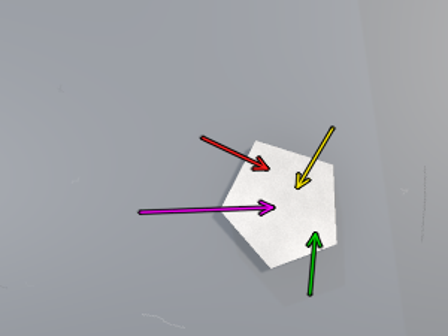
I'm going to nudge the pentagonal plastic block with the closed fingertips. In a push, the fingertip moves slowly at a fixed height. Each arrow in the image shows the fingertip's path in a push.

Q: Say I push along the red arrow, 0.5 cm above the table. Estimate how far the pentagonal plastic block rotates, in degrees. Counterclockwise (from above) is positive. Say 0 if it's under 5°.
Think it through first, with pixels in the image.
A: The push goes from [202, 137] to [266, 168].
In the image, it goes mostly right.
The center of mass is at [285, 206].
The push's line passes above the center of mass.
Pushing right, above the center of mass, turns it clockwise.
Answer: -18
